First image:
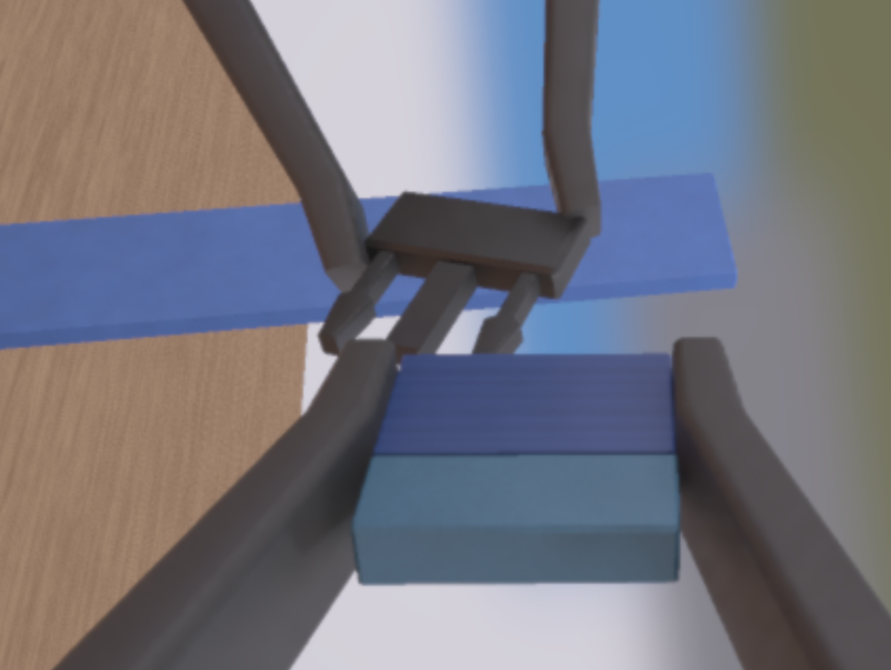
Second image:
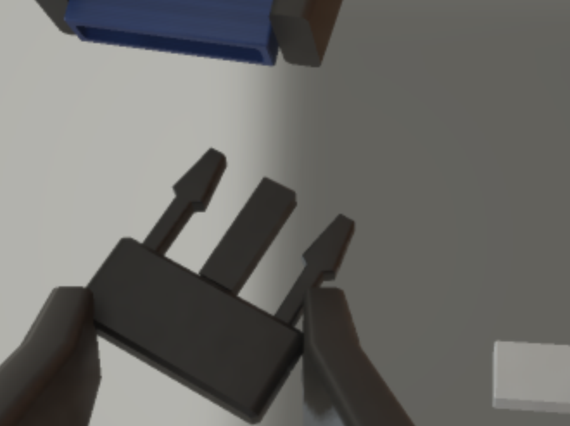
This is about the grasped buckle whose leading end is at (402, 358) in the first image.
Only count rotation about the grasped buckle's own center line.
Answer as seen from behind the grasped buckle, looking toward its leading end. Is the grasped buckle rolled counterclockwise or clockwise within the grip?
counterclockwise

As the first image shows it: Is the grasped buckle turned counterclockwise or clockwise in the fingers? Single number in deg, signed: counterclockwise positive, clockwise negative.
-4
